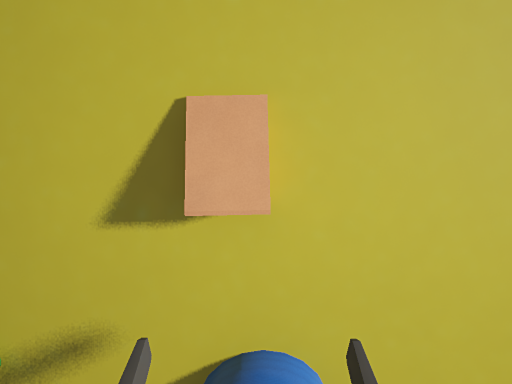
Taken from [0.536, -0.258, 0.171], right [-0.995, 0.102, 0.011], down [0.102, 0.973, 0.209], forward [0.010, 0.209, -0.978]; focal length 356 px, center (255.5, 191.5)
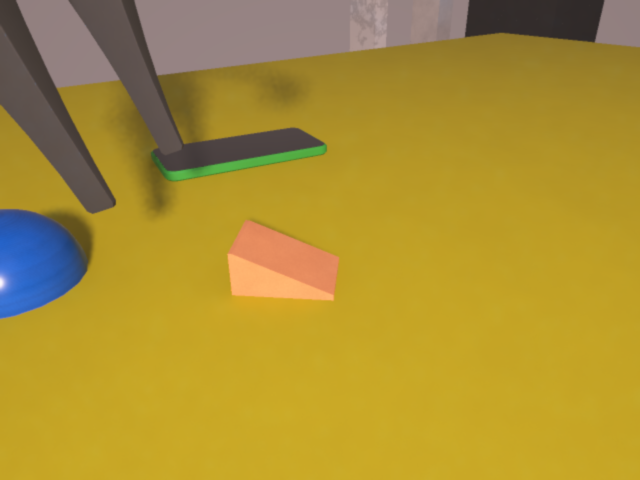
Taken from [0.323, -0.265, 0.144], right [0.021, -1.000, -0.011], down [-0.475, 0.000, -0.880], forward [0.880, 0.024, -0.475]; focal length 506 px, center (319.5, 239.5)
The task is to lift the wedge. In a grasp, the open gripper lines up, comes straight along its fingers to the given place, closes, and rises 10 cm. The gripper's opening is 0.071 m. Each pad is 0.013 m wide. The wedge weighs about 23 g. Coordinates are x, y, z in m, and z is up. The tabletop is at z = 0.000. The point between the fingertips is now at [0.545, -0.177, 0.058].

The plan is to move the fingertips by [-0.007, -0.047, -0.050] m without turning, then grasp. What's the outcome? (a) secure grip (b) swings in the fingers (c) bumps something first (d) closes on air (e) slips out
a

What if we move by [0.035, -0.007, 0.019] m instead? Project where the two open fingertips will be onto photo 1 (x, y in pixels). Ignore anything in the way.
[15, 376] and [249, 377]

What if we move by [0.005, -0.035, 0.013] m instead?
[100, 273] and [335, 275]

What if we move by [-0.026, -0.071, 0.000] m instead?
[194, 138] and [419, 140]

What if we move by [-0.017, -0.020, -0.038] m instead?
[203, 249] and [360, 250]
